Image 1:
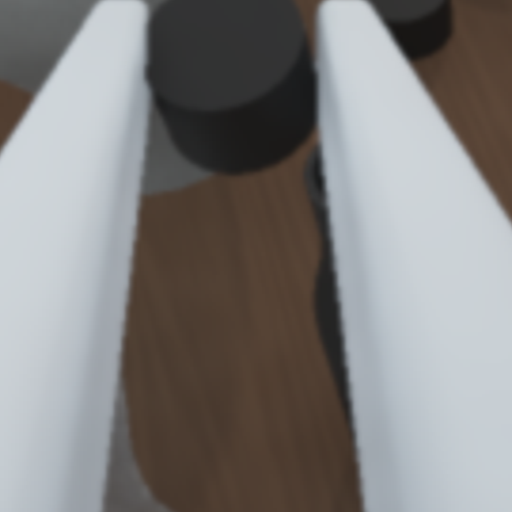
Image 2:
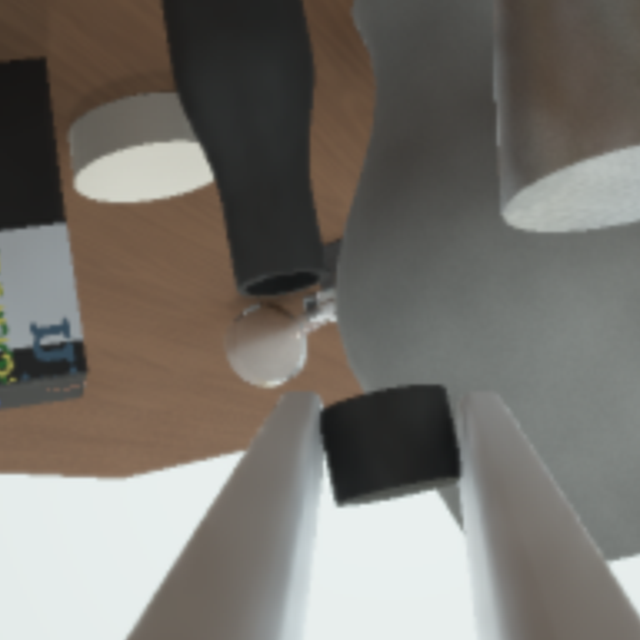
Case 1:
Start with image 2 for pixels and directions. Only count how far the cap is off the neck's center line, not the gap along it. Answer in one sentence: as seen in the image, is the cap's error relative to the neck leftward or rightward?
Its error is rightward.
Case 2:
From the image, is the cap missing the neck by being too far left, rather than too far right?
No
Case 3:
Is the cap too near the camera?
Yes
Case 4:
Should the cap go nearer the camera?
No
